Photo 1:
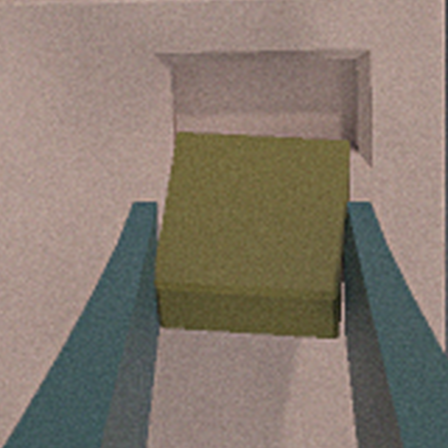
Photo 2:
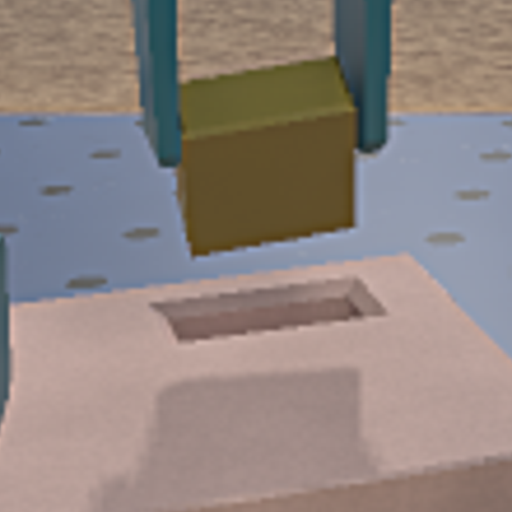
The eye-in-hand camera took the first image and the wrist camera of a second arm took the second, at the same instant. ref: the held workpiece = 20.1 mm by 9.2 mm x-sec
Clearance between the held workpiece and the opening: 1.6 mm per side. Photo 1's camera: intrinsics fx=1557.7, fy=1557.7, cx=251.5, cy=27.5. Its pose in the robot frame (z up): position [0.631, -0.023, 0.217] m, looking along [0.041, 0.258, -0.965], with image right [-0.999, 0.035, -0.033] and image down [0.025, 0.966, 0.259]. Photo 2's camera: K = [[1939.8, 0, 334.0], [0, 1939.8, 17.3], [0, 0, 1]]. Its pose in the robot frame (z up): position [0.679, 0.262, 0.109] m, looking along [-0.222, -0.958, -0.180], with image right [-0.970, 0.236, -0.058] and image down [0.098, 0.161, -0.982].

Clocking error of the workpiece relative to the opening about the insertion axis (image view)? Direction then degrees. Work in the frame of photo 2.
CW 2 deg
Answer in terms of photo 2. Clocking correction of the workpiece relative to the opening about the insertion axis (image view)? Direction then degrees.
CCW 2 deg
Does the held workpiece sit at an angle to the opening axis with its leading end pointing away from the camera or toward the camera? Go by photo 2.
away
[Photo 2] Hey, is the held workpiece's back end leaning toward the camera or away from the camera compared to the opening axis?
toward
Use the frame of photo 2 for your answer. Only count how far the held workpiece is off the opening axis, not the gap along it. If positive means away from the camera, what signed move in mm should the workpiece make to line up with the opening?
+1.5 mm
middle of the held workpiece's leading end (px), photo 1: [265, 156]
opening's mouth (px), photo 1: [264, 112]
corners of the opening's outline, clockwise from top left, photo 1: [168, 67], [356, 62], [358, 156], [173, 160]
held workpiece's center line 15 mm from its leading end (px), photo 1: [252, 263]
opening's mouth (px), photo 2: [267, 308]
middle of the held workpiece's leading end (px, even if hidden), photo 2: [266, 218]
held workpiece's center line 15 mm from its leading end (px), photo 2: [262, 133]
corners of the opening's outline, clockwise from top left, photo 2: [165, 306], [346, 282], [371, 311], [181, 337]
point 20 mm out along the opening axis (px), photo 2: [256, 151]
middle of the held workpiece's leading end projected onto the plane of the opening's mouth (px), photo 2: [273, 312]
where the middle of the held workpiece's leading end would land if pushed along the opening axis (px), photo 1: [267, 124]
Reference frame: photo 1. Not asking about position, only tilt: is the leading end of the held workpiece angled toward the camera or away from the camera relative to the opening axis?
toward
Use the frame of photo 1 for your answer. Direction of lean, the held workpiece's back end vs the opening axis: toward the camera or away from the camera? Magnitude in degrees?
away, 33°
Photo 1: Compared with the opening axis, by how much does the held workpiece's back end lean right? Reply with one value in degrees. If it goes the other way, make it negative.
-2
